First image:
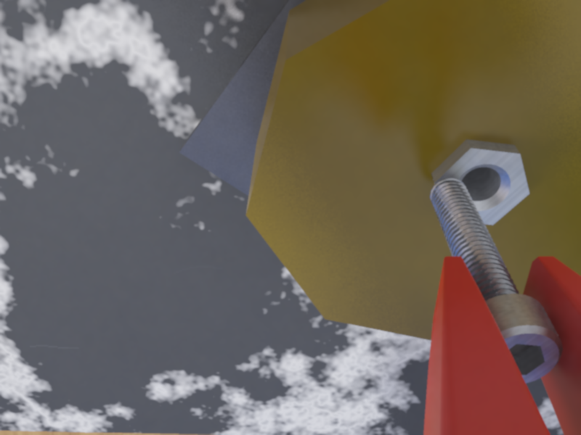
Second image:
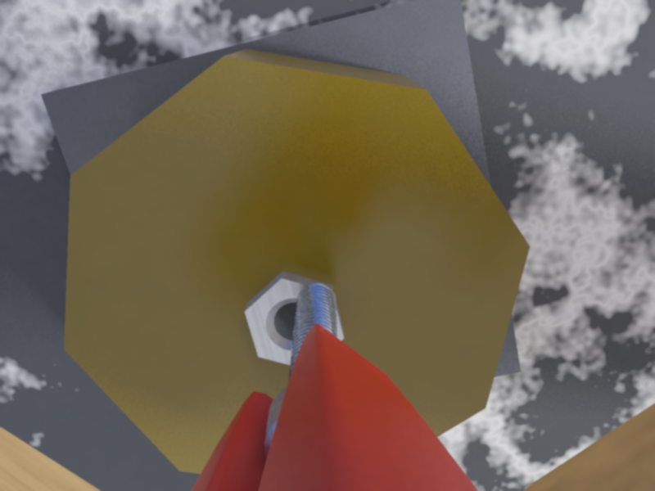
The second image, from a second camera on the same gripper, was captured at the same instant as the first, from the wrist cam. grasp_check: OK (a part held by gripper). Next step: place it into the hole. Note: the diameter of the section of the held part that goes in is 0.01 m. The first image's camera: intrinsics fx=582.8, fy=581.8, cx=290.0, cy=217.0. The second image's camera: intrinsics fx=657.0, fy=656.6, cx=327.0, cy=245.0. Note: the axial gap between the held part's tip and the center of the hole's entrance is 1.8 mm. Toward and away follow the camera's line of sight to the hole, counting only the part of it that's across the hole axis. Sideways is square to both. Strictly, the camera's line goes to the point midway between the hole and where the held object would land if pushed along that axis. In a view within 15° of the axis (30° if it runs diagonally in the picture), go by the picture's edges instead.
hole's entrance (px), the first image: [482, 188]
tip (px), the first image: [448, 193]
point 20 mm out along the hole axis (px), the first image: [503, 230]
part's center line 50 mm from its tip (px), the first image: [505, 323]
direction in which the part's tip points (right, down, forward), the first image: [0.00, -0.55, 0.84]
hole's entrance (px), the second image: [294, 325]
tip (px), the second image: [316, 300]
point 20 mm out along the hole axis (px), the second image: [290, 363]
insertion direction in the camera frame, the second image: [0.00, -0.32, 0.95]
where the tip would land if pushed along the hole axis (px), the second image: [316, 297]
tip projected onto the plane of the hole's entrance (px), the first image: [446, 189]

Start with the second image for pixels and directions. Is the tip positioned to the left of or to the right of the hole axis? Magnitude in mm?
right, 5.1 mm

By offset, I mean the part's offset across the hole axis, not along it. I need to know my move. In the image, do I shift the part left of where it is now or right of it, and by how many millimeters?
Left of it, 5.1 mm

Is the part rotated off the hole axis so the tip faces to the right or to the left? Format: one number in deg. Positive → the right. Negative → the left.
0

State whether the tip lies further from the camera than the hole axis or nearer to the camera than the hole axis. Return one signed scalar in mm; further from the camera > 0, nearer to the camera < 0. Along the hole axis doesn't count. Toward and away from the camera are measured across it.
-8.1

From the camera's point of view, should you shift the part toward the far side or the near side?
The far side

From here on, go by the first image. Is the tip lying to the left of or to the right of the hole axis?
left

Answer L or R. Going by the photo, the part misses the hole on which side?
L

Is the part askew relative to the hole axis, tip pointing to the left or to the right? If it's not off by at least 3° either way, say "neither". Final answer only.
neither

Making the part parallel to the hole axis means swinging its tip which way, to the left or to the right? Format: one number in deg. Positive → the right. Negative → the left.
1
